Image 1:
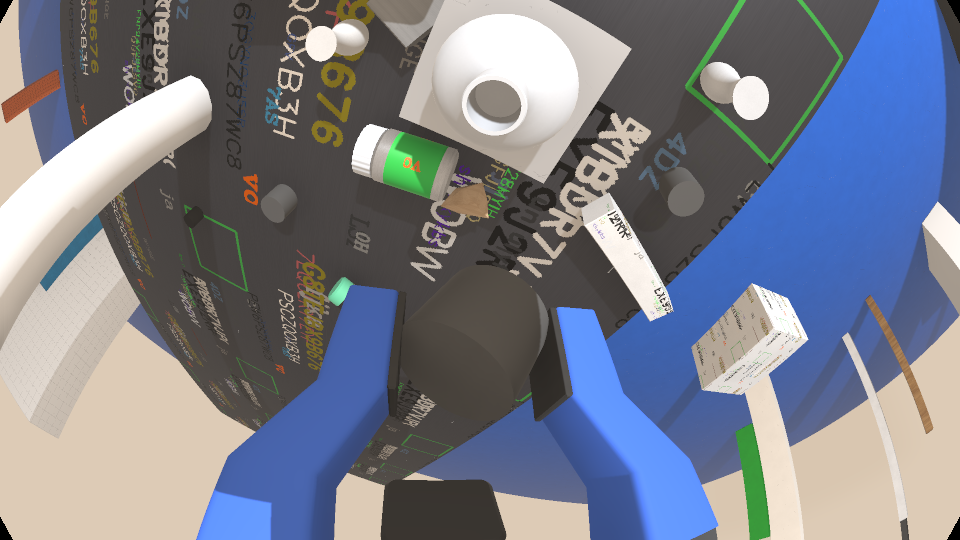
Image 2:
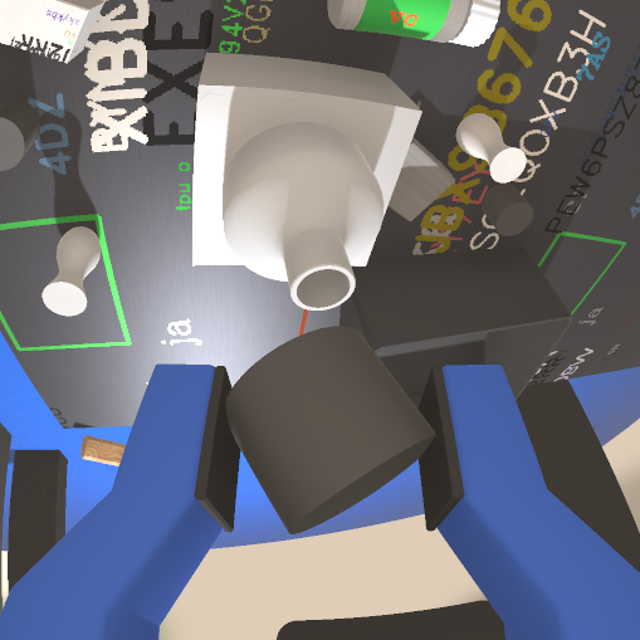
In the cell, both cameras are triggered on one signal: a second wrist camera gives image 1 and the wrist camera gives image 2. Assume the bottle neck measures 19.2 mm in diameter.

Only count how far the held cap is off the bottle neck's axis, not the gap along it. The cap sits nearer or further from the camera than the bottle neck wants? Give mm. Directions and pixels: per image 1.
Further, 31.3 mm.
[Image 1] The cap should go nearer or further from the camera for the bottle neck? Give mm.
Nearer, 31.3 mm.
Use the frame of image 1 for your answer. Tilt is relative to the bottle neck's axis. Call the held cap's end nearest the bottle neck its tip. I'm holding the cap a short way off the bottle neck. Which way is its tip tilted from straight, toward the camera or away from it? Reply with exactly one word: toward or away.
away
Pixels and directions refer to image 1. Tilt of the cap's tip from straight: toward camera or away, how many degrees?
Away, 6°
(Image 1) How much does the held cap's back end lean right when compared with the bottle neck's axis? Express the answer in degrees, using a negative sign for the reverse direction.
-20
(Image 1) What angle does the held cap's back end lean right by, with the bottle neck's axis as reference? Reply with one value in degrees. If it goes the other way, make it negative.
-20
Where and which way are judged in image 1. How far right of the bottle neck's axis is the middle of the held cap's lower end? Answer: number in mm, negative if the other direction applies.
12.4
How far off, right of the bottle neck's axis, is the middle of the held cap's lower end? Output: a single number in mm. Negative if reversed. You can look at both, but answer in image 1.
12.4
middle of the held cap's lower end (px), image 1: (495, 314)
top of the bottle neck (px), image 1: (493, 106)
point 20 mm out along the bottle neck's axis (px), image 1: (483, 126)
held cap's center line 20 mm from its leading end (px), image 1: (449, 375)
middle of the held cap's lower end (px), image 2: (295, 380)
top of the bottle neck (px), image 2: (323, 289)
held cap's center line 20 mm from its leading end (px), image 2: (365, 487)
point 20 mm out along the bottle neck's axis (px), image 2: (338, 344)
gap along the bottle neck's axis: 47.4 mm
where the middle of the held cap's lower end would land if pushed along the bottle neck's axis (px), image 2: (265, 207)
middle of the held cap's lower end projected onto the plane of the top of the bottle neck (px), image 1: (512, 204)
